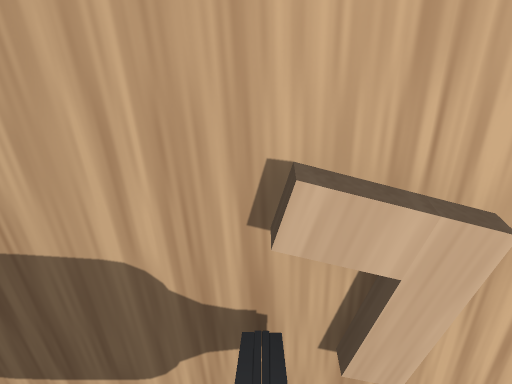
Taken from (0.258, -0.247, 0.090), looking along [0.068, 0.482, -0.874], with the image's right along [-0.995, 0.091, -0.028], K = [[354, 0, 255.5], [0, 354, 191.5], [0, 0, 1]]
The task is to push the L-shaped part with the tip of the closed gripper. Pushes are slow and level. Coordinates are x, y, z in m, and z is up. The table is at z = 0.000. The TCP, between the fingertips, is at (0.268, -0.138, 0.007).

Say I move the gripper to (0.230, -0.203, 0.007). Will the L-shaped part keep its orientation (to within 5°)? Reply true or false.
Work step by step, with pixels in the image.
The push goes from (261, 346) to (387, 176).
In the image, it goes mostly up.
The center of mass is at (390, 276).
The push's line passes left of the center of mass.
Pushing up, left of the center of mass, turns it clockwise.
Answer: false
